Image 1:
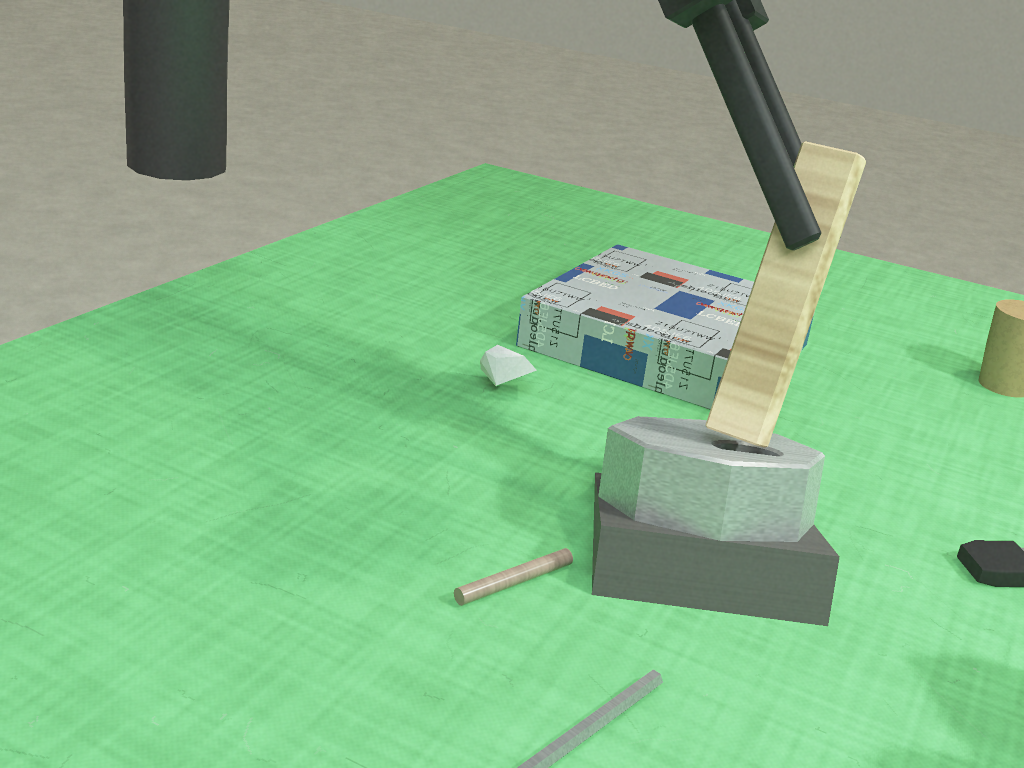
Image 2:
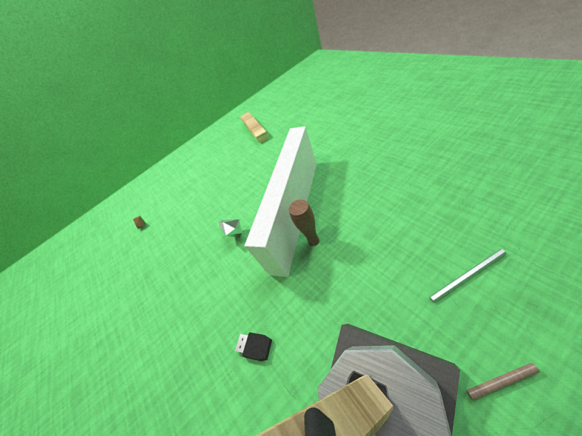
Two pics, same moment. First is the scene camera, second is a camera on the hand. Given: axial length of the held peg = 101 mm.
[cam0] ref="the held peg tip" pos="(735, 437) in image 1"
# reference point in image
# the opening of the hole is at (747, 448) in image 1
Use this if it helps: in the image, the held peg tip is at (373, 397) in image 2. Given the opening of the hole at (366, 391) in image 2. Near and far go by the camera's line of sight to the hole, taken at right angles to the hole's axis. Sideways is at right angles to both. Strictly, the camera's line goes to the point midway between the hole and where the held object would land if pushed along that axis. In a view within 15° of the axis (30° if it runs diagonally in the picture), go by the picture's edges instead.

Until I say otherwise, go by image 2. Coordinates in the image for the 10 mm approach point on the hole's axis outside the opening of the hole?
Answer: (364, 396)
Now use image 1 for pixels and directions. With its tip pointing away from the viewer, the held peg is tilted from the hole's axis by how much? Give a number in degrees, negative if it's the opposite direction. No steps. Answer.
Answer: -7
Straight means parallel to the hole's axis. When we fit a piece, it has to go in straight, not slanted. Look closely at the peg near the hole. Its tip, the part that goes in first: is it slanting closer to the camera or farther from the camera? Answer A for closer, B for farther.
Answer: A
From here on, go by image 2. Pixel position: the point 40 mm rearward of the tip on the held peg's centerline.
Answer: (343, 421)
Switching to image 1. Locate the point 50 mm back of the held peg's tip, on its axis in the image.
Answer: (784, 296)
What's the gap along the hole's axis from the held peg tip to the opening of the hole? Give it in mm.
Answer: 3.2 mm
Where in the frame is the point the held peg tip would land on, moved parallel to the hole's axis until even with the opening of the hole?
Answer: (734, 446)
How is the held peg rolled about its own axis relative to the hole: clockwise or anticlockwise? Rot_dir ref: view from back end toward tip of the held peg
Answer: clockwise
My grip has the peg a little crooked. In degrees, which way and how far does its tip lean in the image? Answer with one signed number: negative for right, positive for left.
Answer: 10°
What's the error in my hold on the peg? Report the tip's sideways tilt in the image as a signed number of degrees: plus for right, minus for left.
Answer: -10°
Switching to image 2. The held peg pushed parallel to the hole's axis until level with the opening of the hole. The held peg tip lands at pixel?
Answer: (374, 395)
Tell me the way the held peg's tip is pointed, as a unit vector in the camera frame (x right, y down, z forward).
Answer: [0.58, 0.29, 0.76]
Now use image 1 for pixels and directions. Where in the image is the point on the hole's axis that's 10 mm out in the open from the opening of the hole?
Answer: (751, 419)
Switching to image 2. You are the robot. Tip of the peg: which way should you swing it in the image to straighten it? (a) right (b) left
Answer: b
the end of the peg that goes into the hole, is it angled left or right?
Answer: right
